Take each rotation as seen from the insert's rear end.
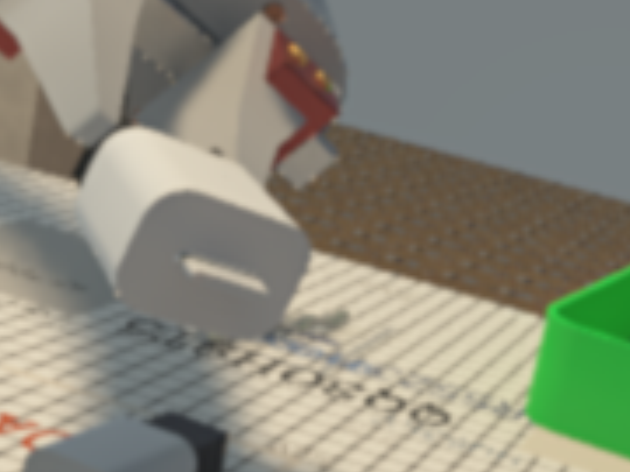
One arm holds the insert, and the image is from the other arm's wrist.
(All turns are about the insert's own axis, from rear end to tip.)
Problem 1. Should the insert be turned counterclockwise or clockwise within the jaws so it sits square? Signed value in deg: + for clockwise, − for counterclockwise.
-18
